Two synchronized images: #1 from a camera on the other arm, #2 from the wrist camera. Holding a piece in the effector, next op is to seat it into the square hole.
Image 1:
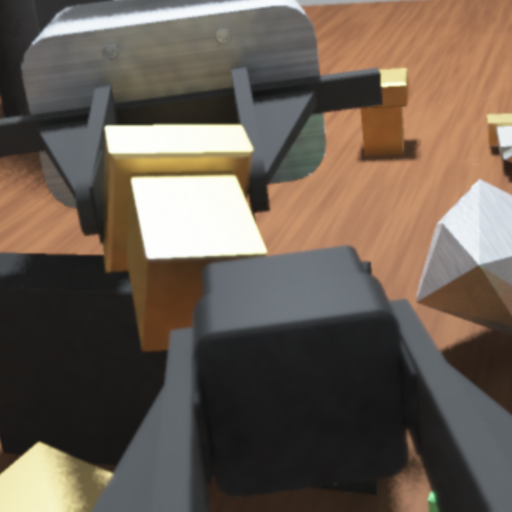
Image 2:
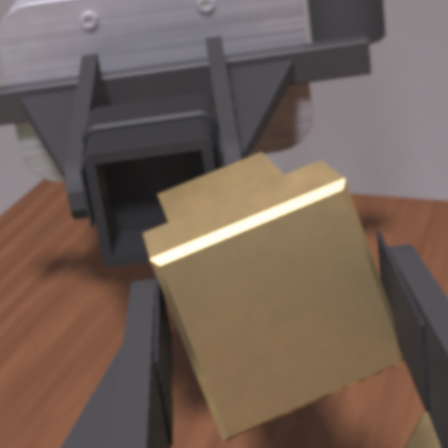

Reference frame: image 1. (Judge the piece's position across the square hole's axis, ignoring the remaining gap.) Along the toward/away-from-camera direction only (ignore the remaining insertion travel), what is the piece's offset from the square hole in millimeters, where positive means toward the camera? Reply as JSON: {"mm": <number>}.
{"mm": -0.7}
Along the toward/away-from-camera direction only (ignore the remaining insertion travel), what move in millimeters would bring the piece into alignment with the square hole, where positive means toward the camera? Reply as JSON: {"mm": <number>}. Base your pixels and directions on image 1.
{"mm": 0.7}
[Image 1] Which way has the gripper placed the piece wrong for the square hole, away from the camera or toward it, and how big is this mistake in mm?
Away from the camera, 0.7 mm.
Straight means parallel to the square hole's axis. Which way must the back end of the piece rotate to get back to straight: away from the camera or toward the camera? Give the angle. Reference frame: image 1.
Away from the camera, 10°
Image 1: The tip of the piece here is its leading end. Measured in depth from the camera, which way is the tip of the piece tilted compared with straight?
Away from the camera
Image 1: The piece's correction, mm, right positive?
14.5 mm
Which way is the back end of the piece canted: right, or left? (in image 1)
It's canted left.
